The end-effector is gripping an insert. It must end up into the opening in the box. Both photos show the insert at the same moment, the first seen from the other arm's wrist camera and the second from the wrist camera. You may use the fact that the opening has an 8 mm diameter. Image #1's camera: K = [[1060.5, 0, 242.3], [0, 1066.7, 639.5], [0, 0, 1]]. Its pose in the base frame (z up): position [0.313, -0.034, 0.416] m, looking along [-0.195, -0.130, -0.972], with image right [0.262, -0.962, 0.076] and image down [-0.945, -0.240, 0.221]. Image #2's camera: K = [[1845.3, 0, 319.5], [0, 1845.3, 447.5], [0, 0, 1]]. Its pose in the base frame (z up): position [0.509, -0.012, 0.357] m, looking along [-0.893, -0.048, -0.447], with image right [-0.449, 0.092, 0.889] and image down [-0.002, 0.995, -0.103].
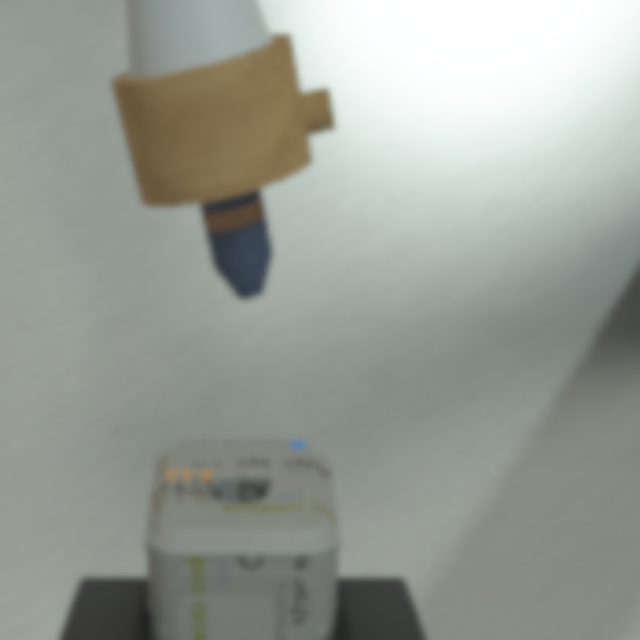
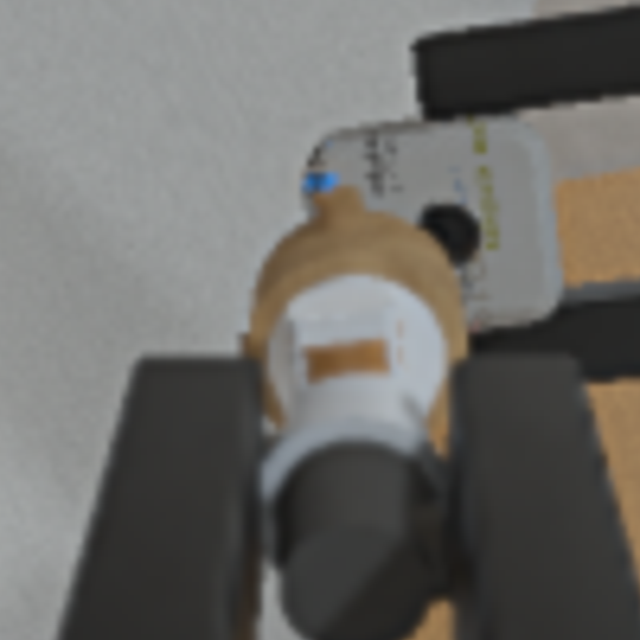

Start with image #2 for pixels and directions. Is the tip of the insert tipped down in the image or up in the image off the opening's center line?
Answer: Up

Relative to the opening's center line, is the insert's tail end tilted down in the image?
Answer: Yes

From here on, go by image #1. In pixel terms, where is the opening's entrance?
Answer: (239, 488)

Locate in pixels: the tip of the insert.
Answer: (250, 294)

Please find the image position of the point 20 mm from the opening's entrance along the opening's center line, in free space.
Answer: (239, 339)

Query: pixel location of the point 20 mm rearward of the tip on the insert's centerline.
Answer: (214, 126)

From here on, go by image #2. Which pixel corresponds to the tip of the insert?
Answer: (357, 261)

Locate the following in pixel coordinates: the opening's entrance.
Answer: (447, 237)

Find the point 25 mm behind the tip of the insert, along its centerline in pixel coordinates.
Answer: (356, 349)

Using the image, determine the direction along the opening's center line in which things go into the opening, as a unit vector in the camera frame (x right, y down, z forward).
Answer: [0.03, -0.23, 0.97]

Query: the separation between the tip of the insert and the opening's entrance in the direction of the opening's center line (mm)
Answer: 22.1 mm

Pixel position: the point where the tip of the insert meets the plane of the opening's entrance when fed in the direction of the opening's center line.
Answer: (359, 237)

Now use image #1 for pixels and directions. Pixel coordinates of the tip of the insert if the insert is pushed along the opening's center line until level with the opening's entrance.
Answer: (250, 453)

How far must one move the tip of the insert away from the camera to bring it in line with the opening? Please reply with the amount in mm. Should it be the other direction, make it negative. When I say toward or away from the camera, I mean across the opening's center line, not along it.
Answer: -10.5

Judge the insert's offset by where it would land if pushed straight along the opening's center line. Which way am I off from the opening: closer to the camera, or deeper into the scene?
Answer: Deeper into the scene.
